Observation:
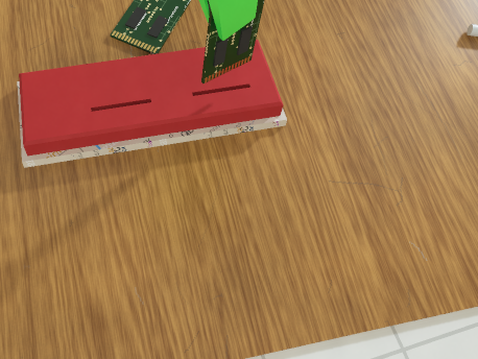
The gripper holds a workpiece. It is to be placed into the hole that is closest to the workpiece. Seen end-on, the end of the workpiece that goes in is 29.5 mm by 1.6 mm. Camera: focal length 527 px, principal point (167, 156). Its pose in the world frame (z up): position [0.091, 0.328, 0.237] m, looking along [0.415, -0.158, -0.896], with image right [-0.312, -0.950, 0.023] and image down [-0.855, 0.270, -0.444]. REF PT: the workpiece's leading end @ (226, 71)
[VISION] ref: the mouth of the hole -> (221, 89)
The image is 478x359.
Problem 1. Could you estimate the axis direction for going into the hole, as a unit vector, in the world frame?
[-0.09, 0.01, -1.00]

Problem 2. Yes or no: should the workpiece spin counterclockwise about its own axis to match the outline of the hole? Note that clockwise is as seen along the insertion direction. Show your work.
Across its tip, its midline runs from (202, 83) to (250, 59)
Matched to the hole, that would run from (197, 74) to (255, 67)
So it's rolled about 23° counterclockwise
Answer: no

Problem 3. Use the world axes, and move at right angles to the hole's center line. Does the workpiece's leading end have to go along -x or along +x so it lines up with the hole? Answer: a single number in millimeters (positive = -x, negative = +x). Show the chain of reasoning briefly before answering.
Move right ≈ -1.1 mm, along [-0.47, -0.88, 0.03]
Move farther from the camera ≈ -0.5 mm, along [0.88, -0.47, -0.08]
x: -1.1 × -0.47 + -0.5 × 0.88 = 0.1 mm
Answer: -0.1

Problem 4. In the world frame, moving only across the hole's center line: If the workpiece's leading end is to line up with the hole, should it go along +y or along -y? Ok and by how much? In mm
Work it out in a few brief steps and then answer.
Move right ≈ -1.1 mm, along [-0.47, -0.88, 0.03]
Move farther from the camera ≈ -0.5 mm, along [0.88, -0.47, -0.08]
y: -1.1 × -0.88 + -0.5 × -0.47 = 1.2 mm
Answer: +y, 1.2 mm

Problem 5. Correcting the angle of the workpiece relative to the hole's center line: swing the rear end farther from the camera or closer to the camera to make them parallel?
closer

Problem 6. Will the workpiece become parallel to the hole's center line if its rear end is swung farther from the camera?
no

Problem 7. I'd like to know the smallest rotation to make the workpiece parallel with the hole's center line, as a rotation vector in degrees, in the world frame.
[-3, -3, 0]

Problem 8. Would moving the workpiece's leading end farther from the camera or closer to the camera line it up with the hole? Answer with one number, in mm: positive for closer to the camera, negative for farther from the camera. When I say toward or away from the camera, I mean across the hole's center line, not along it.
0.5
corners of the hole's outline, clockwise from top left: (191, 92), (249, 83), (250, 87), (192, 96)
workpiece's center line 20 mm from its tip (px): (232, 40)
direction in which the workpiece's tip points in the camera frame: [-0.03, 0.58, 0.82]
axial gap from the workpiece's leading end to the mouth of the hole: 13.9 mm
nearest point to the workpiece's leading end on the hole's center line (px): (224, 71)
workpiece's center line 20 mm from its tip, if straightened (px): (231, 42)
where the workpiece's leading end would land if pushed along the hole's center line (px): (223, 89)
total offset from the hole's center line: 1.2 mm
